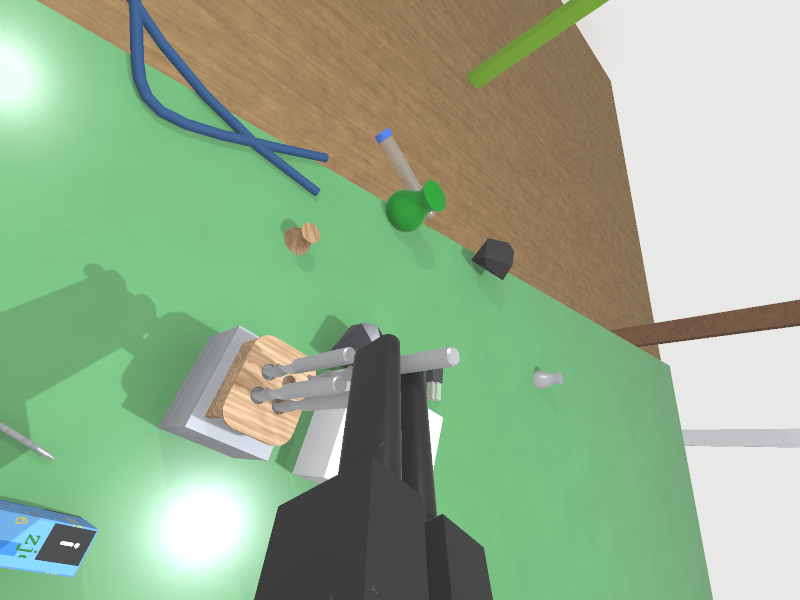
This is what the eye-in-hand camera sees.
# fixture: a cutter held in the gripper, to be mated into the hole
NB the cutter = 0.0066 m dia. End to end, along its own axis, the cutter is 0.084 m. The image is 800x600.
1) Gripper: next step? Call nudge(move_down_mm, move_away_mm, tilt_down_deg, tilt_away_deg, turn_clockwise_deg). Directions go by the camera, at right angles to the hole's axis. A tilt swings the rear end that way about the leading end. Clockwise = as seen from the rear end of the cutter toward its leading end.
nudge(-0.2, 0.4, 0, 0, 0)
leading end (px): (312,379)
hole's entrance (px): (289,383)
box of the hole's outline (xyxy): [282, 375, 296, 390]
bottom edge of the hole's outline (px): (290,390)
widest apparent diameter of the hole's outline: 16 px
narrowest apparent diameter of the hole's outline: 14 px
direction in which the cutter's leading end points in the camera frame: [-0.70, 0.22, 0.68]
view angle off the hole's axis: 31°
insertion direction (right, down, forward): [-0.70, 0.22, 0.67]
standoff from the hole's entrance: 20.7 mm
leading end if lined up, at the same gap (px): (312,379)
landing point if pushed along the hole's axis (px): (288,383)
